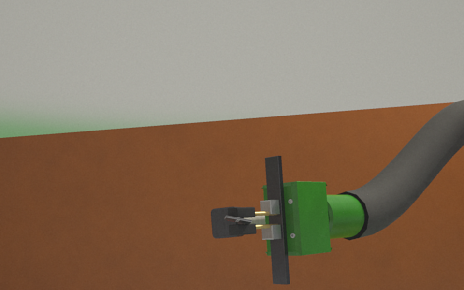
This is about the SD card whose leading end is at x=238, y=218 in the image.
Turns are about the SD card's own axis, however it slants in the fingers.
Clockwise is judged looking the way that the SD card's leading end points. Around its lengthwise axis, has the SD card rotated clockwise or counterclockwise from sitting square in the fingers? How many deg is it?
counterclockwise, 14°
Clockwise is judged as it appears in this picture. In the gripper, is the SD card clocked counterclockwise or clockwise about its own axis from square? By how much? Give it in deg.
clockwise, 14°
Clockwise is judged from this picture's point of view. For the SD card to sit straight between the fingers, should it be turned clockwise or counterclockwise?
counterclockwise
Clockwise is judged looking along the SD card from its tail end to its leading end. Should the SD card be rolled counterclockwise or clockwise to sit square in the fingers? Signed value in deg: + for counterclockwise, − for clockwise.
-14
